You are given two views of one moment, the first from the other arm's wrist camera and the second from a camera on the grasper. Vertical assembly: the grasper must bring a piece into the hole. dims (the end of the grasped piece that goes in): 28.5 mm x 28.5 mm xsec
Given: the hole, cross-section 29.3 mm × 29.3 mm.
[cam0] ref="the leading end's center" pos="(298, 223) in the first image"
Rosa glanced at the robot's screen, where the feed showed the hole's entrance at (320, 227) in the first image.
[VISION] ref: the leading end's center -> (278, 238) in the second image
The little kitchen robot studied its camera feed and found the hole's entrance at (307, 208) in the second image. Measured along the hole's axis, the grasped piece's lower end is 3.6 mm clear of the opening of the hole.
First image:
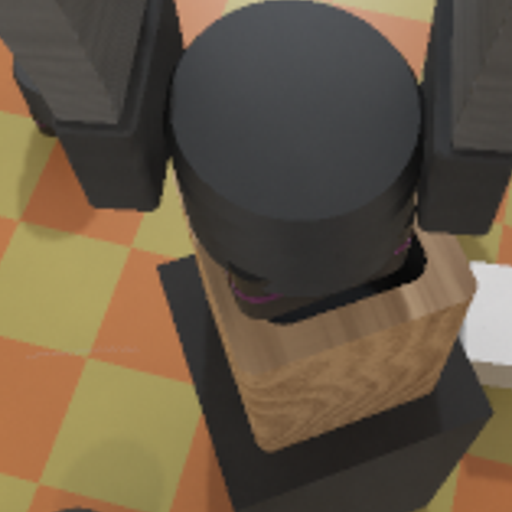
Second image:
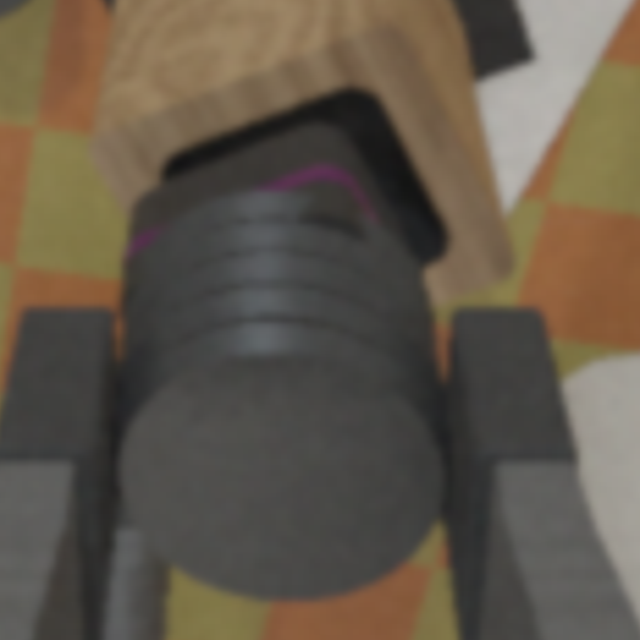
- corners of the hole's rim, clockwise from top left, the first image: (211, 182), (368, 133), (435, 274), (266, 333)
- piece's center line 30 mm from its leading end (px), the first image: (295, 123)
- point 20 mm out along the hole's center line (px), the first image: (321, 165)
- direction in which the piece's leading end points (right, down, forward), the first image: [-0.02, 0.43, 0.90]
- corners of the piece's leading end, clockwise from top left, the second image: (126, 197), (332, 114), (426, 277), (227, 353)
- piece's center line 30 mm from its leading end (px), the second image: (281, 442)
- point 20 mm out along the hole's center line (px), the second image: (312, 329)
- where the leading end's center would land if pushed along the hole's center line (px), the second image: (278, 218)
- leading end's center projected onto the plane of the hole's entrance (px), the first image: (299, 233)
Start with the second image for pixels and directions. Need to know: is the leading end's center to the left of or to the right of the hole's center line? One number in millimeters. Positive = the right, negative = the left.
-3.6
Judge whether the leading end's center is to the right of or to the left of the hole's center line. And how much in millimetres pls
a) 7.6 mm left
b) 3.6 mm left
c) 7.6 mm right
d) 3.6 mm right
b
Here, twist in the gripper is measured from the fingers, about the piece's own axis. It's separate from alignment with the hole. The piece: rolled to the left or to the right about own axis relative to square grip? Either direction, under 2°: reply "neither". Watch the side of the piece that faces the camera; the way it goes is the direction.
left
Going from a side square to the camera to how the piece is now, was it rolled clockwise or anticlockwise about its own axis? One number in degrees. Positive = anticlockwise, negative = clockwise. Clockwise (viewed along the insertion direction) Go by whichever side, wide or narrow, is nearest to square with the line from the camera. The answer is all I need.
25
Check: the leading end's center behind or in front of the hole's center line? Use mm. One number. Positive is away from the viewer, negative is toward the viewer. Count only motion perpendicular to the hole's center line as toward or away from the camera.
1.3
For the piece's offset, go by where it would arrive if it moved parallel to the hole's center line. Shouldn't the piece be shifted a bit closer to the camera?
Yes
